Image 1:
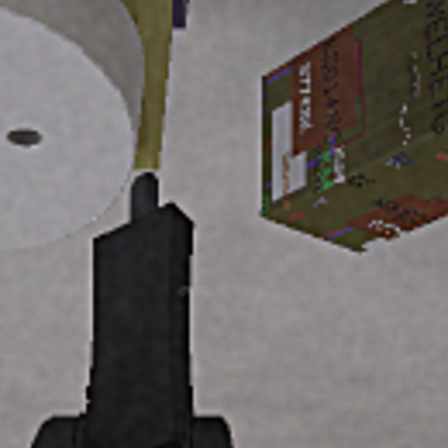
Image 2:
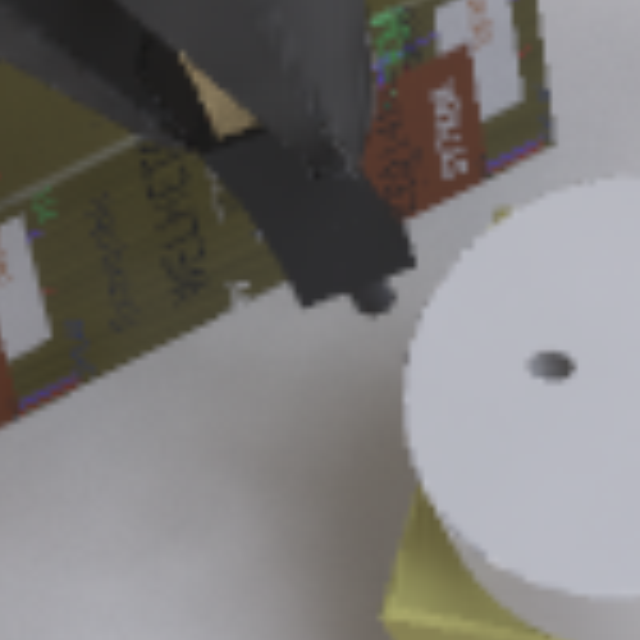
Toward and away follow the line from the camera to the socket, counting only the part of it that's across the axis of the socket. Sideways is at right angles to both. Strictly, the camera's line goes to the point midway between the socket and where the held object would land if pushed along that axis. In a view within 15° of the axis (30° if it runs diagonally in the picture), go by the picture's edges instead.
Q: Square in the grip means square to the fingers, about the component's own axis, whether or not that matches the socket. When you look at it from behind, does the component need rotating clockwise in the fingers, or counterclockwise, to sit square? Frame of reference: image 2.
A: clockwise
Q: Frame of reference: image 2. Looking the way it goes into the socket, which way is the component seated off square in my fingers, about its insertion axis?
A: Counterclockwise
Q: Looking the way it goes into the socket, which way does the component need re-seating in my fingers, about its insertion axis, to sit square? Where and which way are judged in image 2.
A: Clockwise
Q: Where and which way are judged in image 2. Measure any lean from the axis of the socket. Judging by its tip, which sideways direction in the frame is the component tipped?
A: Right
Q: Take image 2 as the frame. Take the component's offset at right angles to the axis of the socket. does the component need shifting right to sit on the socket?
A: yes
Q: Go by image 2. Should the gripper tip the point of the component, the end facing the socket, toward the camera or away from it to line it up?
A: Away from it
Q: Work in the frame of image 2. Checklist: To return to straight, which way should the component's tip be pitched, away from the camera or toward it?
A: The tip should be pitched 2° away from the camera.
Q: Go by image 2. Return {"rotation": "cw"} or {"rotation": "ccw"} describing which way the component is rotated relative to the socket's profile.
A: {"rotation": "ccw"}
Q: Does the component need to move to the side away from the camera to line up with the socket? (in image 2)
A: No
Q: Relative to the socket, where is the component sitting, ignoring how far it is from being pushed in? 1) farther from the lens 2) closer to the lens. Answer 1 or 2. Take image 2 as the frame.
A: 1
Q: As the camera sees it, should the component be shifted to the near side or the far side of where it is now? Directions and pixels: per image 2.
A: the near side
